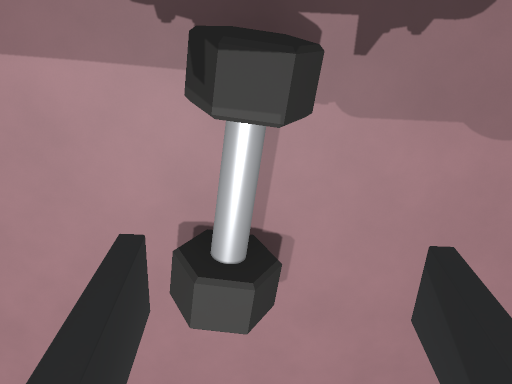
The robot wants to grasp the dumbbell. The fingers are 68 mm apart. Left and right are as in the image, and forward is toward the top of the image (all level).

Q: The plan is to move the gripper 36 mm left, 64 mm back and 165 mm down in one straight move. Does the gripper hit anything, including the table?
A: No.

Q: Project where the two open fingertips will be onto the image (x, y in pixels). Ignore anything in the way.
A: (159, 205) and (264, 210)

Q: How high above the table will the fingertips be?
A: 31 mm

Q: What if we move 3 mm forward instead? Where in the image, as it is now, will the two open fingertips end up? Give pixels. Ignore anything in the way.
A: (146, 264) and (421, 274)

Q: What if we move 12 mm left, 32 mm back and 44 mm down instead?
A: (150, 276) and (334, 283)
